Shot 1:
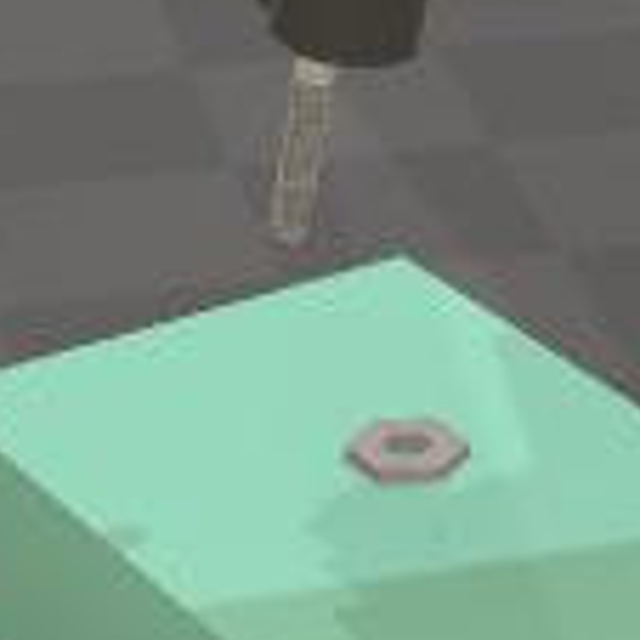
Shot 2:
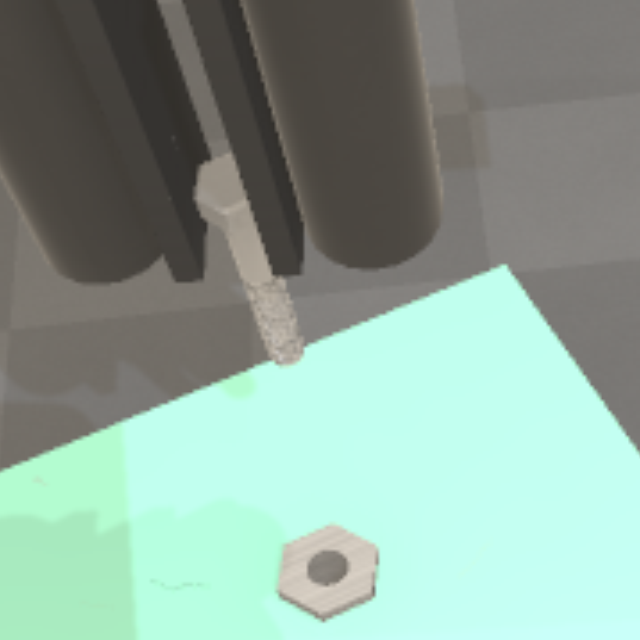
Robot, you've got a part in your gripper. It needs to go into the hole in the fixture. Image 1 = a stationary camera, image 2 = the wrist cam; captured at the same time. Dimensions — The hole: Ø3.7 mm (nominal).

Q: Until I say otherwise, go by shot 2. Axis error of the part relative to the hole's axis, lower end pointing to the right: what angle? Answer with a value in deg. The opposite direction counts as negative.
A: 3
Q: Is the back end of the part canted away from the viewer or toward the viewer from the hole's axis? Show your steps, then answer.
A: If it were straight, the part would be seen about 42° from end-on
It's seen about 32° from end-on
Its back end leans 42 - 32 = 10° toward the viewer, so its lower end points away from the viewer
Answer: toward
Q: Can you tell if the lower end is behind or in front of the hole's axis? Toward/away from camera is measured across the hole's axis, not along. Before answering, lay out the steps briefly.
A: Shot 2: lower end at [287, 351], hole at [327, 567]
Shot 1: lower end at [287, 232], hole at [407, 443]
Let g be the gap along the axis, d the offset away from shot 2's camera, and s the offset to the right in shot 2
s ≈ 1.0 mm
In shot 2 it looks 17.7 mm out along the axis: 0.57 g + 0.82 d - 0.01 s = 17.7
In shot 1 it looks 15.3 mm out along the axis: 0.88 g - 0.17 d + 0.44 s = 15.3
Solving: g = 18.6 mm, d = 8.7 mm
Answer: behind
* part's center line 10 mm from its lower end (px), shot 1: [309, 106]
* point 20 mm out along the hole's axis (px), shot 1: [405, 199]
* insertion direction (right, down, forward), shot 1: [0.02, 0.94, 0.35]
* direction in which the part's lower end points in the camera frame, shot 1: [-0.16, 0.93, 0.33]
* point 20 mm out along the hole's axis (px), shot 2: [291, 425]
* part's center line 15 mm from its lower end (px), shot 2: [251, 246]
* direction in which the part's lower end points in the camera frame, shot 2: [0.05, 0.41, 0.91]
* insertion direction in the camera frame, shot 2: [0.05, 0.57, 0.82]
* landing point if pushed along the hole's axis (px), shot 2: [319, 486]
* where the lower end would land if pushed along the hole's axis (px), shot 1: [292, 457]
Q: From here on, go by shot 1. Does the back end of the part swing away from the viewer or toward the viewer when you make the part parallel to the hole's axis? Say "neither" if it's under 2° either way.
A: neither
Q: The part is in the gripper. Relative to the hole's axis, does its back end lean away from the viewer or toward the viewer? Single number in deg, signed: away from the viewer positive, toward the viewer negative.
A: 1
